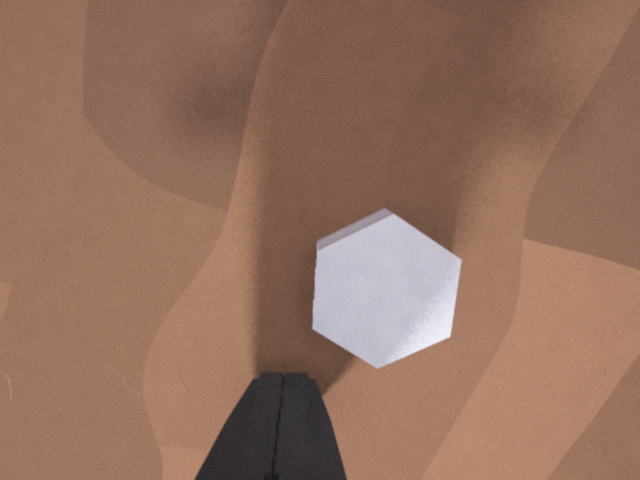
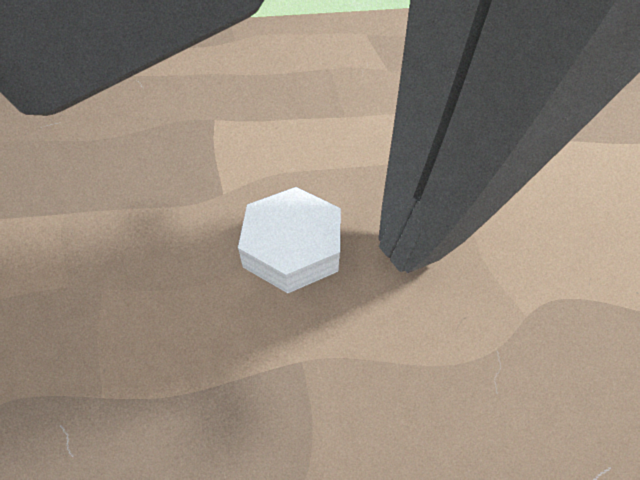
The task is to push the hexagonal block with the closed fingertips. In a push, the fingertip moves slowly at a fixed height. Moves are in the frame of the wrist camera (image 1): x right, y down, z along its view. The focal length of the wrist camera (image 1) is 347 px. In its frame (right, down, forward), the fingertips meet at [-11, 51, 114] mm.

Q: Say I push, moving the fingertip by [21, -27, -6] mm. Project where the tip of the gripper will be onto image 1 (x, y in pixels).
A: [351, 316]

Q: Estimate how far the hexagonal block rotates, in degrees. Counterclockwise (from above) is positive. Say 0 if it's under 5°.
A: 0
